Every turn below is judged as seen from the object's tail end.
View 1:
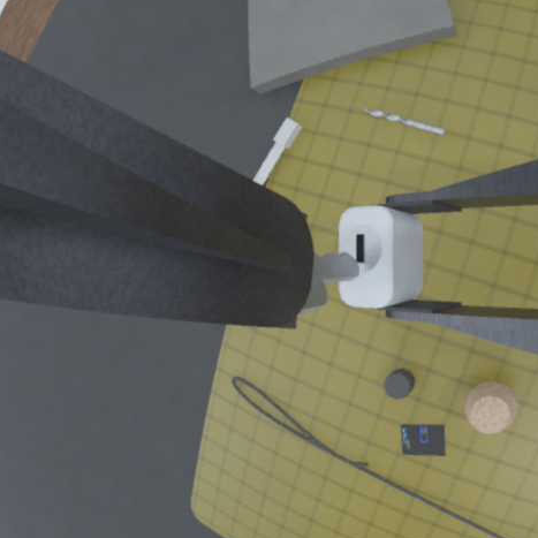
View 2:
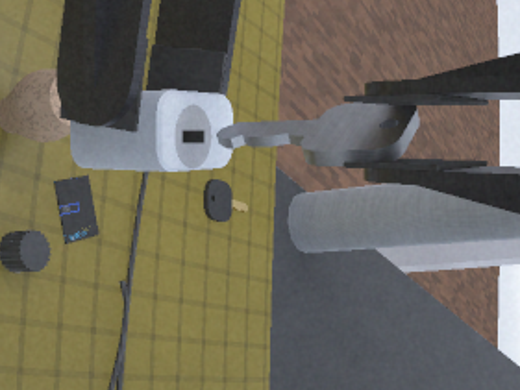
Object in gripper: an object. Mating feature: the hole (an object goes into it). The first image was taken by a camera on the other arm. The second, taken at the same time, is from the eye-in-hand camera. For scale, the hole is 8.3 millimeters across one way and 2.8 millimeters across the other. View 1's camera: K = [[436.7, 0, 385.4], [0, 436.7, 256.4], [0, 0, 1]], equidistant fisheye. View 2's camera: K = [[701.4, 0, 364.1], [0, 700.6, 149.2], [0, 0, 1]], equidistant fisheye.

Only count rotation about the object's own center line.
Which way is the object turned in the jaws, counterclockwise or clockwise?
Counterclockwise
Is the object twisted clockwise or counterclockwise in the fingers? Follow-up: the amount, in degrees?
28° counterclockwise
